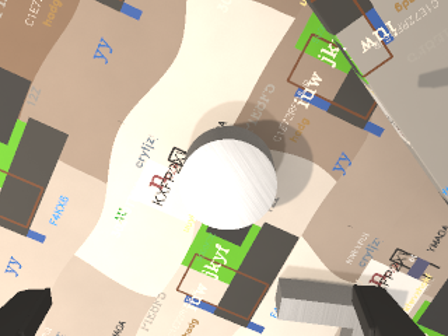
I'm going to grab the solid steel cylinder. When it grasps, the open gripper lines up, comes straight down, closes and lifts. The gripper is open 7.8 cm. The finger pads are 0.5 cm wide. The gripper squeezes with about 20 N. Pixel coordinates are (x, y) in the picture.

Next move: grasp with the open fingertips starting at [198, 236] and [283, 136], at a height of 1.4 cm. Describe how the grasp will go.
It's held firmly, and lifts cleanly.
